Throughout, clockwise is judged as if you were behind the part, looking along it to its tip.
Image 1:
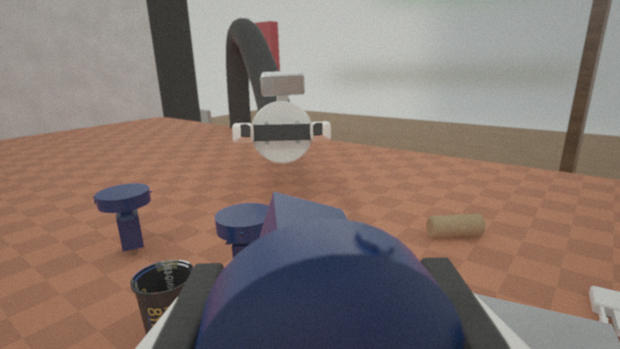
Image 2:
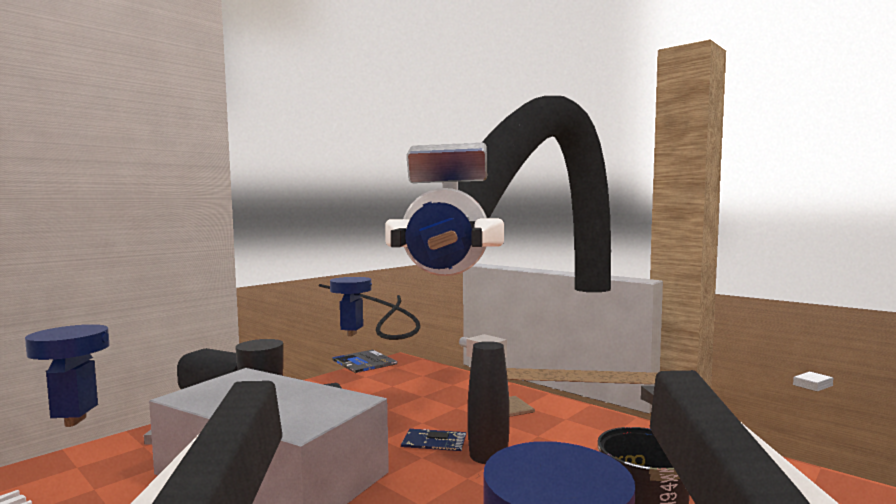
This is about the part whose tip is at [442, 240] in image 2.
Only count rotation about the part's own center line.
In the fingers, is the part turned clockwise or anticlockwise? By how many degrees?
clockwise, 19 degrees

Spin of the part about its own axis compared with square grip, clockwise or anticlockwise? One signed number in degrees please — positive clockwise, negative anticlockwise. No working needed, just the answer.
19
